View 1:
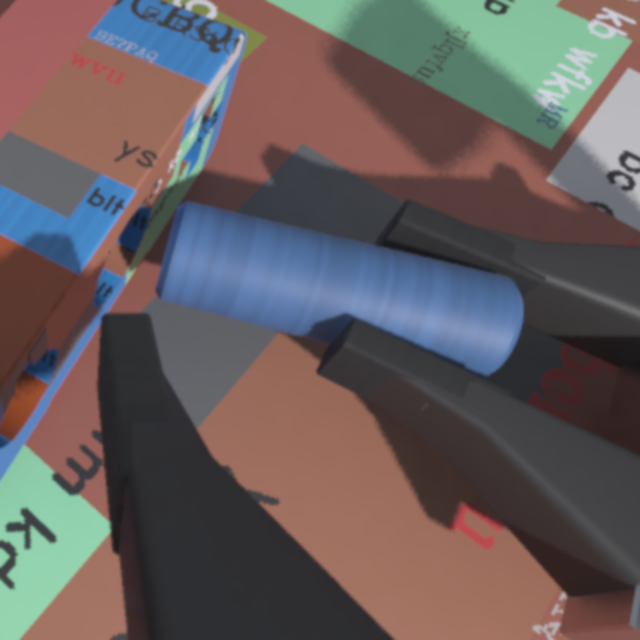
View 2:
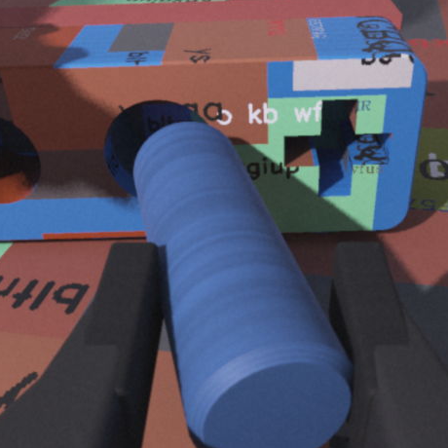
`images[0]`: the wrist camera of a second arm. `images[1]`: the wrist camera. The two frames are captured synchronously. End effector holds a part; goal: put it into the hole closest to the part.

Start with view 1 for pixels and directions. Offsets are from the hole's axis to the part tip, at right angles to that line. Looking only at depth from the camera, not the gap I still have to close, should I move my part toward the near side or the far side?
Toward the near side.
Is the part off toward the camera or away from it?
away
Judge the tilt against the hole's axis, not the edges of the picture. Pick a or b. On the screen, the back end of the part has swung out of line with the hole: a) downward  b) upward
b
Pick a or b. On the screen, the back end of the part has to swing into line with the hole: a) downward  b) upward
a
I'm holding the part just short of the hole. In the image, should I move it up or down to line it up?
down
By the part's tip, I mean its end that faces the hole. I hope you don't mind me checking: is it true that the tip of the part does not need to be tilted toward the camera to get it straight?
Yes
